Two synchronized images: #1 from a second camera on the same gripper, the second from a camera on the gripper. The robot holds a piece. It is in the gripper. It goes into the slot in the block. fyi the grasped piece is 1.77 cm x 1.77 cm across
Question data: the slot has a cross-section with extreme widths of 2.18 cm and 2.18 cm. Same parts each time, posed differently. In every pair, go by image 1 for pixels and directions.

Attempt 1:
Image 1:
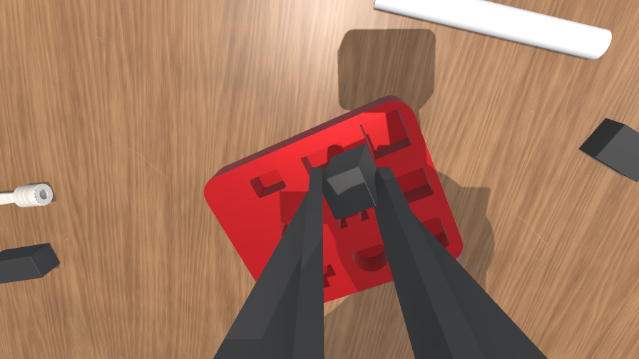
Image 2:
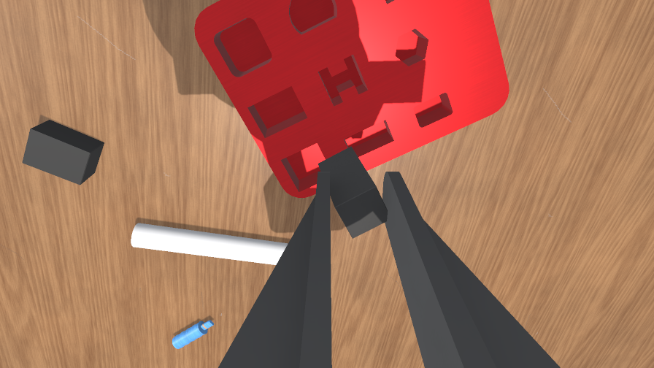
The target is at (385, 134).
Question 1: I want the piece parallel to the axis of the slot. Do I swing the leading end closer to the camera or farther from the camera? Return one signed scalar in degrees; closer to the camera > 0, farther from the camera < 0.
4
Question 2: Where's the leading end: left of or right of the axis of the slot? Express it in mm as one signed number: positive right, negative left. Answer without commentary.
-18
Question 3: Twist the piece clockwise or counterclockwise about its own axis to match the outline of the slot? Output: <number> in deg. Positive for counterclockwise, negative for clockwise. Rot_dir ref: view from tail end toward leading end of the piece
-1
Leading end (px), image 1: (356, 165)

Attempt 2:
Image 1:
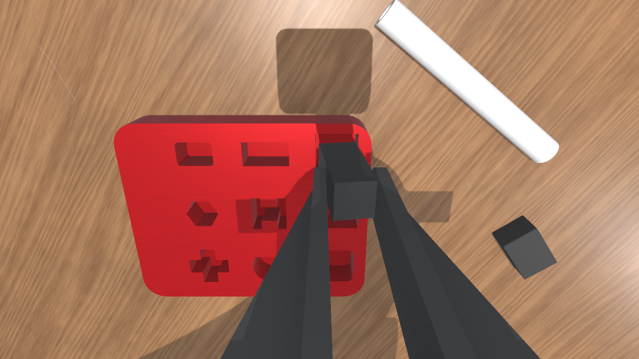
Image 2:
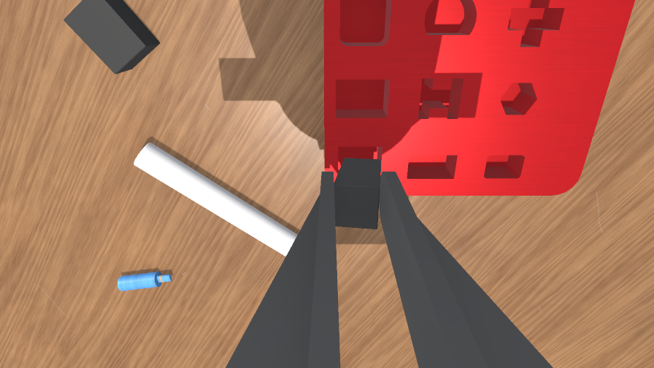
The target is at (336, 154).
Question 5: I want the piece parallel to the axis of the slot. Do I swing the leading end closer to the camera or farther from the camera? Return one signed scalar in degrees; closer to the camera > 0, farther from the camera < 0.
-7
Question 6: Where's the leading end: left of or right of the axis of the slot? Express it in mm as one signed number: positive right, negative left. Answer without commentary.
0
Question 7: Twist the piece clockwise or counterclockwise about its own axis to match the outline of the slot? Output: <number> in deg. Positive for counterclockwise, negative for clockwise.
0
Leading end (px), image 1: (336, 159)

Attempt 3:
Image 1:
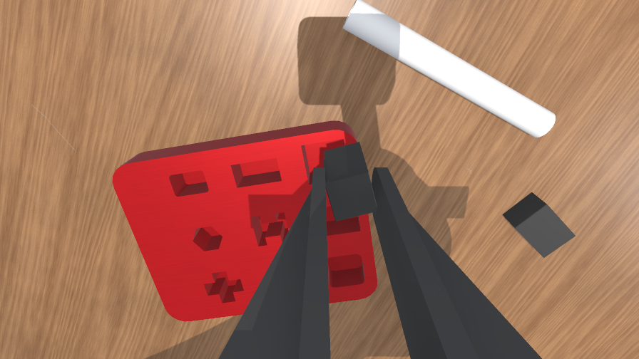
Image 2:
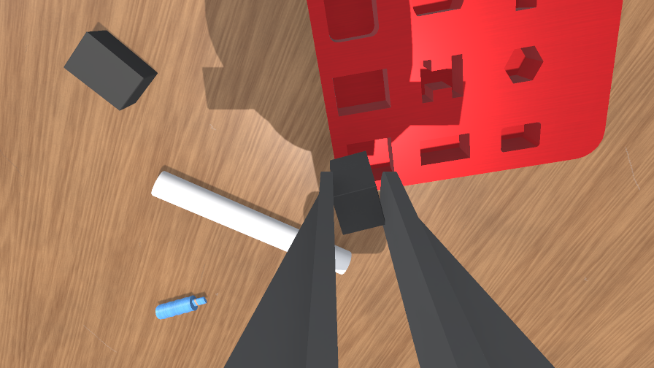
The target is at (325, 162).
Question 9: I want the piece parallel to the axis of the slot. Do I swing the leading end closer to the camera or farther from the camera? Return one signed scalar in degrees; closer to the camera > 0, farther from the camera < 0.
0
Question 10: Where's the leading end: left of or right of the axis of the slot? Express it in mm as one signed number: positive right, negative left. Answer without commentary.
10
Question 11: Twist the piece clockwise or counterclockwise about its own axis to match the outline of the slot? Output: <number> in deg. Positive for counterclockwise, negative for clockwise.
-6
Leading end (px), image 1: (346, 162)
